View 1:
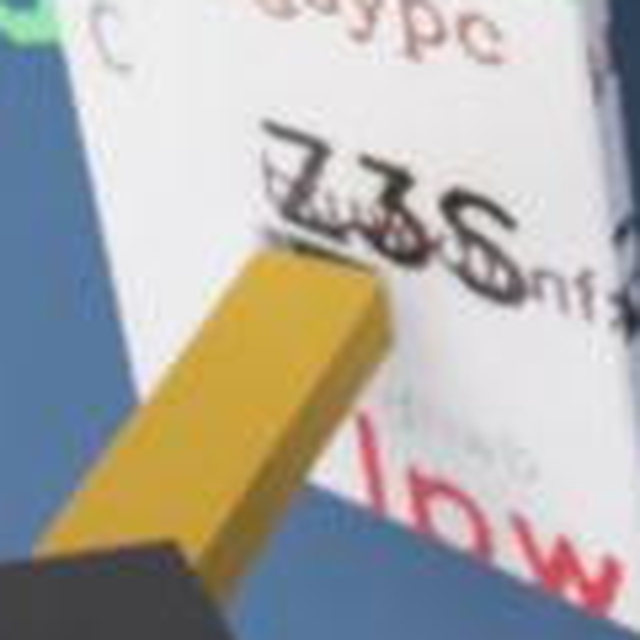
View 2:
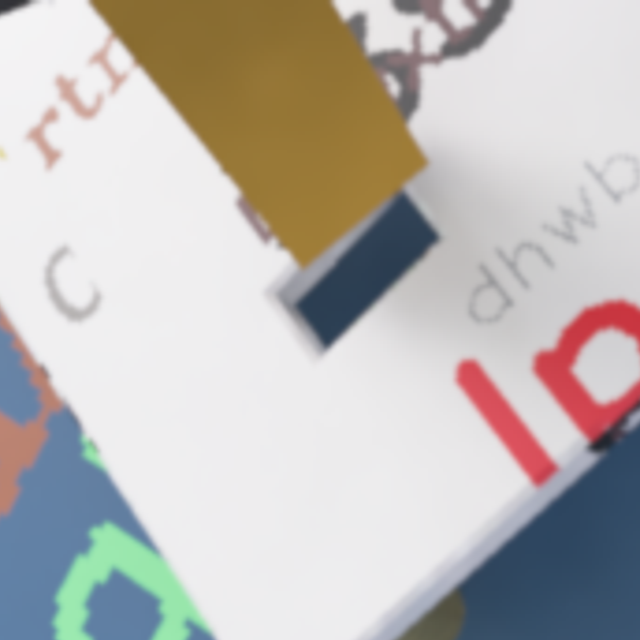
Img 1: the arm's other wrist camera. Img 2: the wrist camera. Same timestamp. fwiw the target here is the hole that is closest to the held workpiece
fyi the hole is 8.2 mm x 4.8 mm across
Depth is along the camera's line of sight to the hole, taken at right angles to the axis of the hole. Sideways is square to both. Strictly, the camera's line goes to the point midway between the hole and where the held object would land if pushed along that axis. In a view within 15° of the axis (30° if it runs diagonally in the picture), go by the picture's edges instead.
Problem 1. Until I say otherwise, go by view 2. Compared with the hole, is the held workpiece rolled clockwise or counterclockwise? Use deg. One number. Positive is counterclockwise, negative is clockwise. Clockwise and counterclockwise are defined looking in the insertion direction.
0
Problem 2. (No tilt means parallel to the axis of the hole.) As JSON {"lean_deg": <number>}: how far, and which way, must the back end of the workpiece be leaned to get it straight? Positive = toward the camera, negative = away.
{"lean_deg": -3}
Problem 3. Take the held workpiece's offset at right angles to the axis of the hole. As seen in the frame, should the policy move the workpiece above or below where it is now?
Below
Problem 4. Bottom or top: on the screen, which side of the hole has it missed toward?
top
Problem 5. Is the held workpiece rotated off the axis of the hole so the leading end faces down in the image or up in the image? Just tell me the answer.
Down
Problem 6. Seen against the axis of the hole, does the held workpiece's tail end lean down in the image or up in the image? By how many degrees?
Up, 11°
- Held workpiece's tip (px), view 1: (328, 288)
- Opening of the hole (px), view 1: (322, 283)
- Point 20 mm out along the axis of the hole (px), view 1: (85, 515)
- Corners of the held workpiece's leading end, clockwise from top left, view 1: (259, 242), (388, 271), (399, 335), (271, 305)
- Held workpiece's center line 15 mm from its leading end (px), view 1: (198, 480)
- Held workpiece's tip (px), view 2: (345, 192)
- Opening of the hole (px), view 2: (351, 264)
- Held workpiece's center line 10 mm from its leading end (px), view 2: (272, 87)
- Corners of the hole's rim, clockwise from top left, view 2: (387, 169), (438, 235), (317, 357), (269, 292)
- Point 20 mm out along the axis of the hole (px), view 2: (126, 123)
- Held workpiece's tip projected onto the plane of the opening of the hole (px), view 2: (364, 204)
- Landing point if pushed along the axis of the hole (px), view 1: (349, 267)
